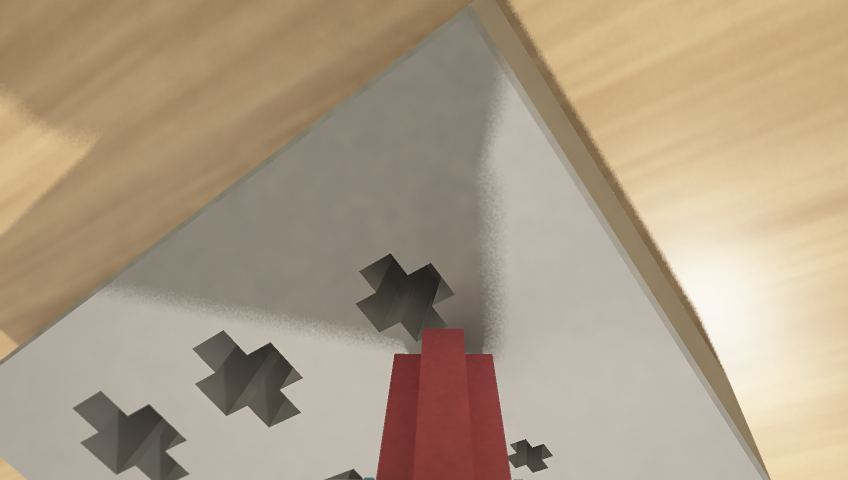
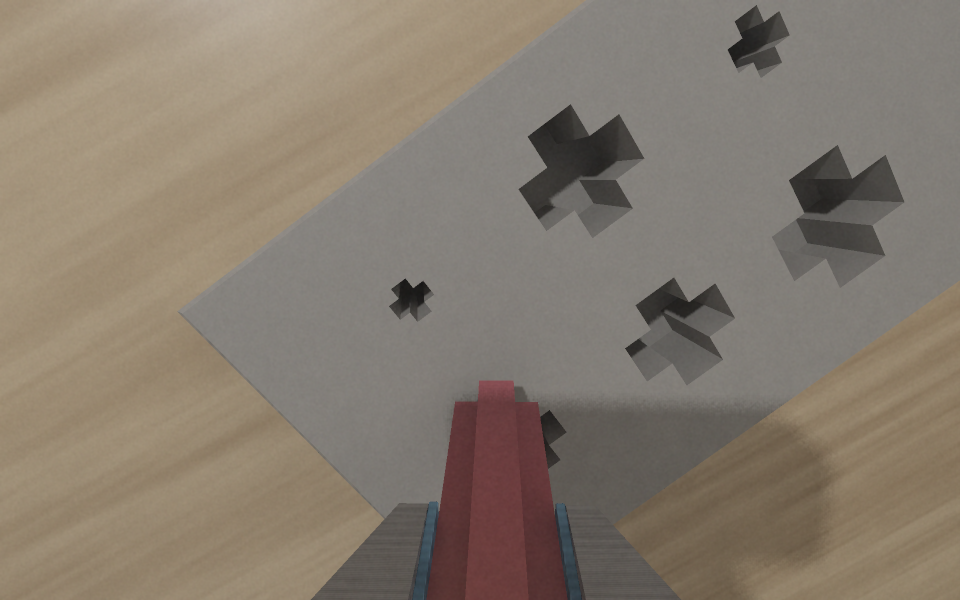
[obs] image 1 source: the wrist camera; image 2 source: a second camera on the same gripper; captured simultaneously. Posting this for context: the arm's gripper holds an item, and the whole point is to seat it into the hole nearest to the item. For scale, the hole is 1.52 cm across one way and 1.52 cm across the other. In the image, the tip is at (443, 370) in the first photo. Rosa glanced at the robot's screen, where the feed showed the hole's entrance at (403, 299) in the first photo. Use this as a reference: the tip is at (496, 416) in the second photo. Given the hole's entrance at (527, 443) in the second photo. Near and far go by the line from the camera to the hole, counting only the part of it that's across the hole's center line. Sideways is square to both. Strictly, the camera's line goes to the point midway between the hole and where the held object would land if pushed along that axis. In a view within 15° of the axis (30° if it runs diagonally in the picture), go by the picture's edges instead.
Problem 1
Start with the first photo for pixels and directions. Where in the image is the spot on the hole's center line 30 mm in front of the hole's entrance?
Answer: (341, 449)
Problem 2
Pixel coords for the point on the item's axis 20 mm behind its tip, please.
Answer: (443, 466)
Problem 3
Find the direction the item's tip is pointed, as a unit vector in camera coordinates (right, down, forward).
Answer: [0.03, -0.36, 0.93]
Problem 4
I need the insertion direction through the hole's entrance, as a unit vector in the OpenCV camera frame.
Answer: [0.19, -0.46, 0.87]
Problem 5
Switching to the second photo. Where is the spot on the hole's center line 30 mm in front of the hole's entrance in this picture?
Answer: (577, 560)
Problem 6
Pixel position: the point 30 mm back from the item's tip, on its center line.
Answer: (496, 559)
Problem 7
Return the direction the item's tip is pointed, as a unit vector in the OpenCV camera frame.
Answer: [0.03, -0.36, 0.93]
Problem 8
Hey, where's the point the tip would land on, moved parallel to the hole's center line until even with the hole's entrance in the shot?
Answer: (492, 403)
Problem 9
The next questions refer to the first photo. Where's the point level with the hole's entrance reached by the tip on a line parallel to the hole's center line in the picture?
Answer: (448, 351)
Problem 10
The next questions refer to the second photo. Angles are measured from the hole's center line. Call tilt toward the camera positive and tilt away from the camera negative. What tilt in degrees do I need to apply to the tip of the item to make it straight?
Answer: -3.1°
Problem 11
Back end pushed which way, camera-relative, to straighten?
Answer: Toward the camera.
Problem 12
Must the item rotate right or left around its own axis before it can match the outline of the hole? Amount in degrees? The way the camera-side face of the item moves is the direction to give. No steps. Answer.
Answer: left, 34.6°
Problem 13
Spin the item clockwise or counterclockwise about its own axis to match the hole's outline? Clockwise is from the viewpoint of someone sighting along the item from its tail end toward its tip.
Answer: counterclockwise
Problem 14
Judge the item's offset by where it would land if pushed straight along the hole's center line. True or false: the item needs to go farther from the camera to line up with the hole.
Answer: True
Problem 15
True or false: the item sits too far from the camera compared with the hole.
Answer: False
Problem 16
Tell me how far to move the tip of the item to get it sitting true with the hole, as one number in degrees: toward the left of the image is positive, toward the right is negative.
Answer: 11.1°
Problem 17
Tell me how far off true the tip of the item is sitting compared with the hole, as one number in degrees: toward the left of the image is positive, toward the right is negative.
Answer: -11.1°
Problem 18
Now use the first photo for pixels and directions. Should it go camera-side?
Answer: Yes.
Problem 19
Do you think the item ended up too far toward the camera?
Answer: No
